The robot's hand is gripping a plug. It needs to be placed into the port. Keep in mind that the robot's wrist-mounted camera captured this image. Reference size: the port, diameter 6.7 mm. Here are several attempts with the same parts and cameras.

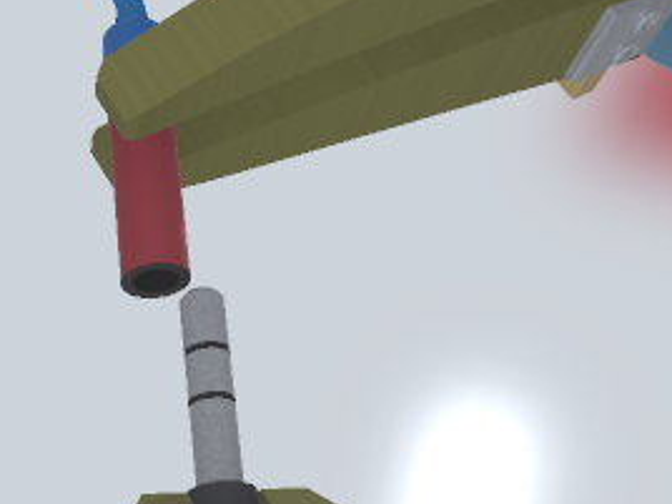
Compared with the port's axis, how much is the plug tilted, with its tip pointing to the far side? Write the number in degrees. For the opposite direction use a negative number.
-1
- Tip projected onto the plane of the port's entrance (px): (199, 279)

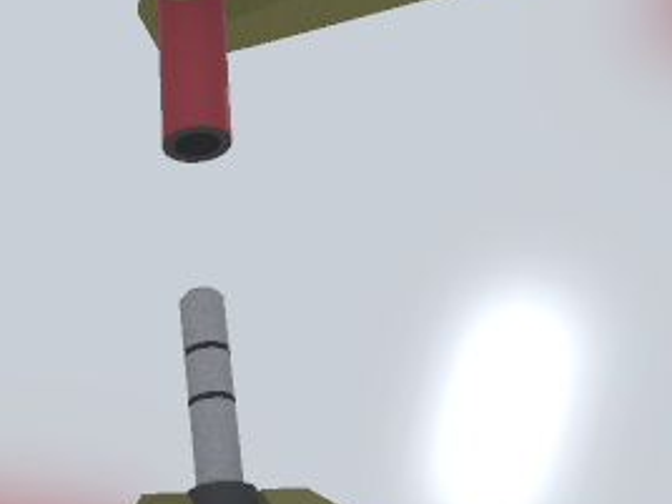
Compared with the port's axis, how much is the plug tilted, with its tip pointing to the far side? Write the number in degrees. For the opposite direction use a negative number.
4
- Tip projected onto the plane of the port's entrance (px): (194, 158)

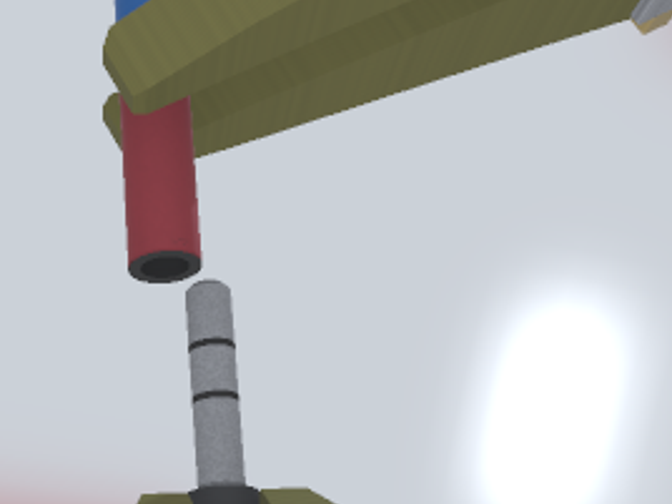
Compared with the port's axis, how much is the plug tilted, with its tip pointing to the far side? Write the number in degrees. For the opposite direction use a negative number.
-1
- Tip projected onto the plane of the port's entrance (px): (207, 284)

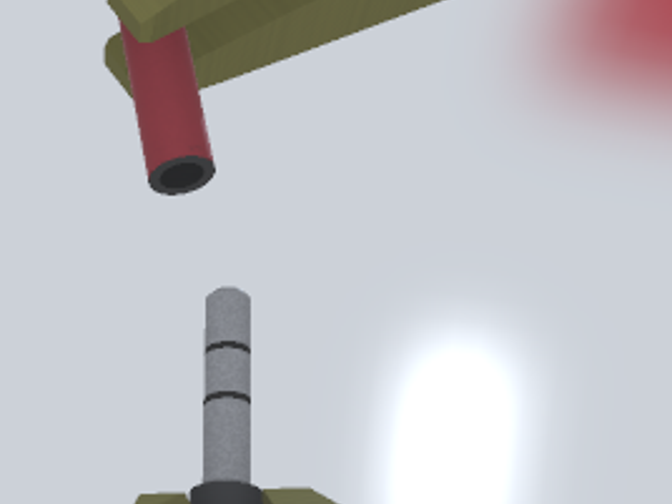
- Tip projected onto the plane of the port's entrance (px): (203, 173)

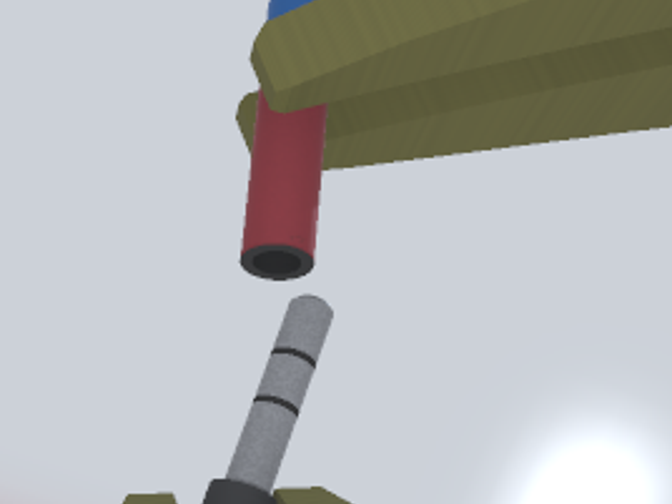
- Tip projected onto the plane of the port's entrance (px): (315, 282)

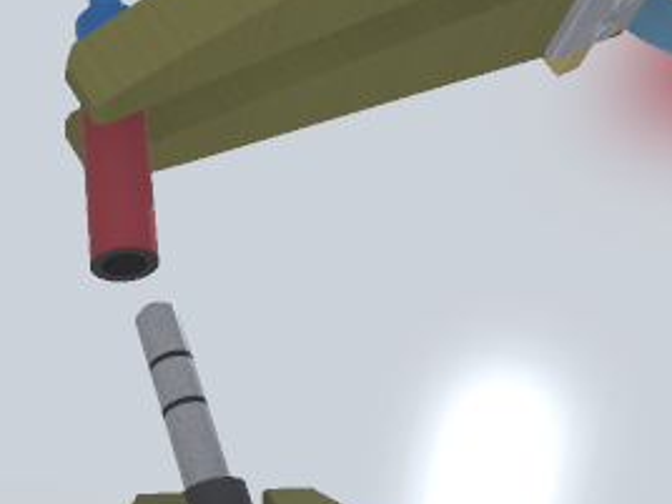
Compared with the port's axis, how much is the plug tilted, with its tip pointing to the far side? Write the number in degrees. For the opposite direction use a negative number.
5
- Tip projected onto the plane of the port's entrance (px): (151, 273)

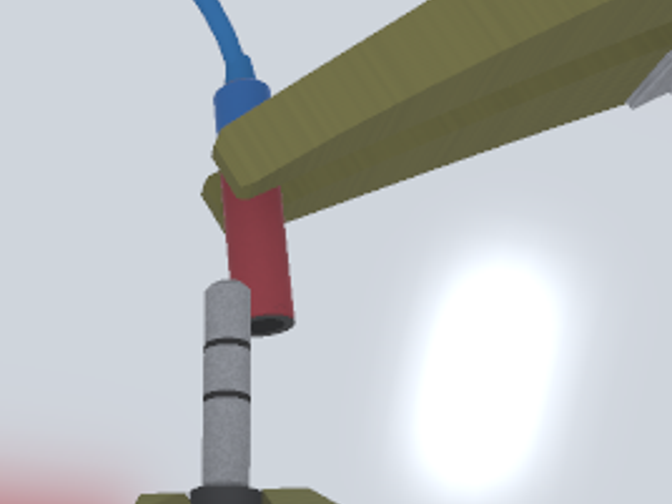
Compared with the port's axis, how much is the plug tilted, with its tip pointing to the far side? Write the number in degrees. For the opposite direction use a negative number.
1
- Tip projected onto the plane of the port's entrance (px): (224, 250)

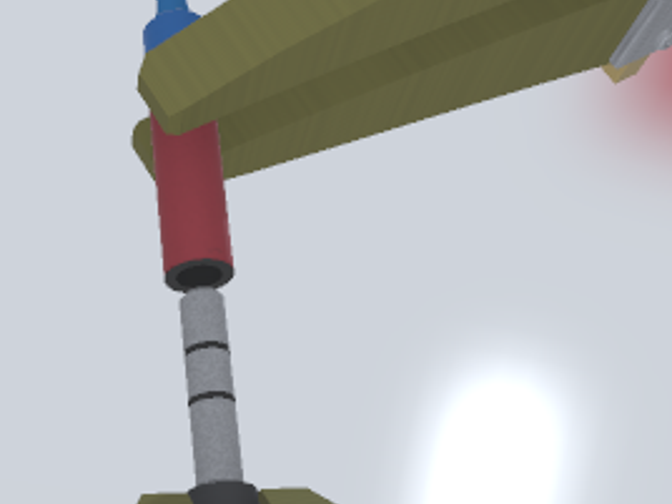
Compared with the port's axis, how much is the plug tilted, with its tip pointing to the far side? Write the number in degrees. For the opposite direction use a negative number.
0
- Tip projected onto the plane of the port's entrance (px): (199, 276)
